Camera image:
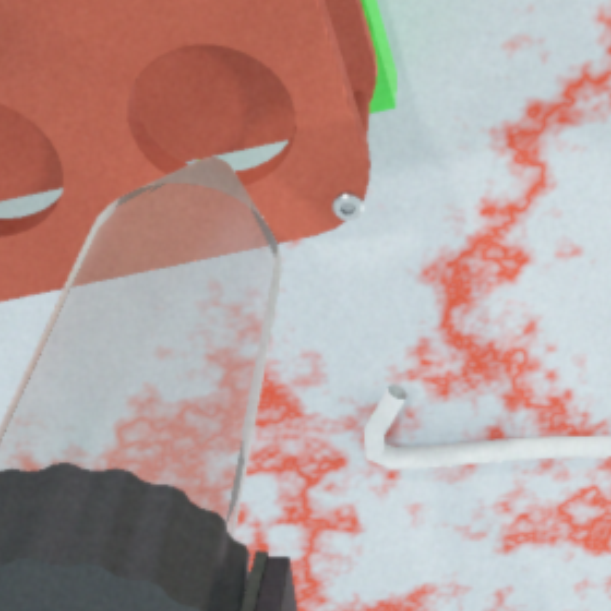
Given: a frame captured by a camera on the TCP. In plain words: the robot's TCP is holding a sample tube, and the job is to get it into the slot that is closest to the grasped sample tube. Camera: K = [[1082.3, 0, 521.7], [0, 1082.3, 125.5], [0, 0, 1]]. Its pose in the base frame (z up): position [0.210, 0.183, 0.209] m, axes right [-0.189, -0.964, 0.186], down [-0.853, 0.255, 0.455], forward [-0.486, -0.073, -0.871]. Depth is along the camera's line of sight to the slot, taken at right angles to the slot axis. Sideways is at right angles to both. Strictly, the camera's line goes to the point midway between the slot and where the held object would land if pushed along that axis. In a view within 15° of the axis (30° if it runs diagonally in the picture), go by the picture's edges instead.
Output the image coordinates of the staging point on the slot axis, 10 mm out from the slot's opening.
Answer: [202, 149]
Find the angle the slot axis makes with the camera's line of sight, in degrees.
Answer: 30°
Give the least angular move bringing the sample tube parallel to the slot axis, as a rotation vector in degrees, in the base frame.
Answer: [0, 0, 0]
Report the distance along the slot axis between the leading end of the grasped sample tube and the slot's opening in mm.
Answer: 11 mm
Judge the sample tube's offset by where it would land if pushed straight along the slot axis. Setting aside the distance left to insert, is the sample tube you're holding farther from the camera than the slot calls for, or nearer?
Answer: Farther
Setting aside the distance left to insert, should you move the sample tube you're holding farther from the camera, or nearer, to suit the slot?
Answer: Nearer
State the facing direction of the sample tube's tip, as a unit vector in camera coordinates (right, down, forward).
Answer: [-0.09, -0.48, 0.87]
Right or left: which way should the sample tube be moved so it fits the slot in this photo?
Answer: left
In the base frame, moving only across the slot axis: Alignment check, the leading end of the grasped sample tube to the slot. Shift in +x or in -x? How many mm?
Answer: +x, 4 mm
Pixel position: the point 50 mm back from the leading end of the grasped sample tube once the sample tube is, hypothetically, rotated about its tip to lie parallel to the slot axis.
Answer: [146, 388]
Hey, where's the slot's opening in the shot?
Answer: [212, 119]
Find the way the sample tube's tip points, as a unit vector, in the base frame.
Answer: [0.00, -0.10, -0.99]
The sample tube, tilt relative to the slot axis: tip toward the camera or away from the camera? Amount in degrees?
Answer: 0°
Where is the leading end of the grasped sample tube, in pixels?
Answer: [213, 175]
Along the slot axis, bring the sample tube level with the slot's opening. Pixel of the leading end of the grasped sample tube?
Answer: [224, 140]
